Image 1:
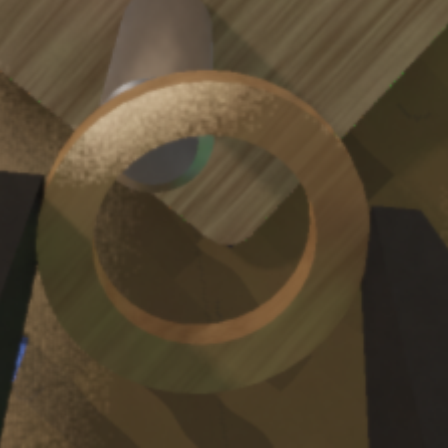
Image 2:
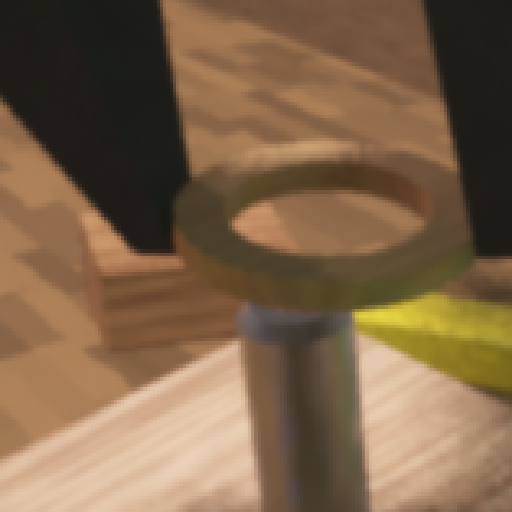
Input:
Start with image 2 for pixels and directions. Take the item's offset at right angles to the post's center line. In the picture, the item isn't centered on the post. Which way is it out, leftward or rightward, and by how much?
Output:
Rightward, 5 mm
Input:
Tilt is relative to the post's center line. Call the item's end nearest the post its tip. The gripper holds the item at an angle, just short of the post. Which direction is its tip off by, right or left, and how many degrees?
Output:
Left, 4 degrees
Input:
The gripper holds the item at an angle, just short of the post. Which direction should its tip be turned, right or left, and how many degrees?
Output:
Right, 4 degrees
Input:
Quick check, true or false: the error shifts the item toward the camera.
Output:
True
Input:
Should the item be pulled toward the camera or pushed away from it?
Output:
pushed
